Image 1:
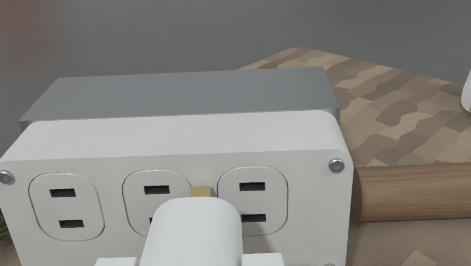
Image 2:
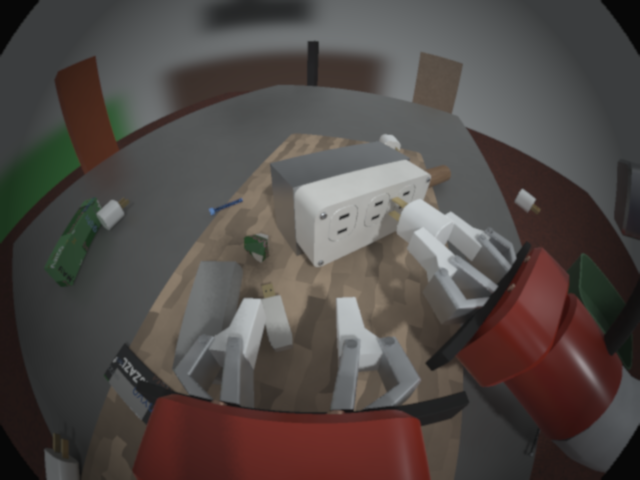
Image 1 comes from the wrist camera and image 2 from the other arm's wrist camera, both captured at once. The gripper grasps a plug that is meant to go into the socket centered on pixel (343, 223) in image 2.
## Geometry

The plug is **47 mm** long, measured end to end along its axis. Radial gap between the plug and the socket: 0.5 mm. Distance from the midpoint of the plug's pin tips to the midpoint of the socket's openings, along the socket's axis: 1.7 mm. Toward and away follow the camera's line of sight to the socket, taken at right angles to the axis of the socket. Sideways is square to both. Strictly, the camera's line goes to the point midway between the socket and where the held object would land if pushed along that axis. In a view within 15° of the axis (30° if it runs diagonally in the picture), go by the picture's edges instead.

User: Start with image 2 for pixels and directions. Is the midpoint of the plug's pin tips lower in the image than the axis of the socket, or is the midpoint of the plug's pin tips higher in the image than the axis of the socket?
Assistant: Higher
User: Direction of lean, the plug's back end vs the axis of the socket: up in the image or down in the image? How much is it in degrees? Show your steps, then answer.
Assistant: Tip at (392, 205)
30 mm back along its center line: (422, 226)
If it were straight, that would be at (421, 229)
The difference has a component of 2.5 px up in the image
At about 1.42 px/mm, that's 2.5 / 1.42 = 1.8 mm
Its back end leans asin(1.8 / 30) = 3° that way, so its tip points down in the image
So: Up, 3 degrees
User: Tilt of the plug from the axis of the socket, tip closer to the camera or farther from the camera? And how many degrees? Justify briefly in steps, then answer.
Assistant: If it were straight, the plug would be seen about 61° from end-on
It's seen about 59° from end-on
Its back end leans 61 - 59 = 2° closer to the camera, so its tip points farther from the camera
So: Farther, 2 degrees
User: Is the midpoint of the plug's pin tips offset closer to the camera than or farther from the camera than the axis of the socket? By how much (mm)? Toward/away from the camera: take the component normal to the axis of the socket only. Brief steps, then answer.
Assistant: Image 2: tip at (392, 205), socket at (343, 223)
Image 1: tip at (202, 204), socket at (67, 208)
Let g be the gap along the axis, d the offset away from image 2's camera, and s the offset downward in image 2
s ≈ -32.9 mm
In image 2 it looks 16.2 mm out along the axis: 0.82 g + 0.57 d + 0.08 s = 16.2
In image 1 it looks 36.7 mm across the axis (right is positive): 0.98 d - 0.2 s = 36.7
Solving: g = 1.6 mm, d = 30.7 mm
So: Farther, 30.7 mm
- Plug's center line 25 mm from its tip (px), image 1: (196, 255)
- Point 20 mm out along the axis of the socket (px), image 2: (362, 243)
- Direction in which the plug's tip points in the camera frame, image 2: [-0.53, -0.57, 0.63]
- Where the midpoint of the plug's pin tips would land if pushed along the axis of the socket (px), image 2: (391, 204)
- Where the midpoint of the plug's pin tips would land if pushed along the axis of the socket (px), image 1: (203, 201)
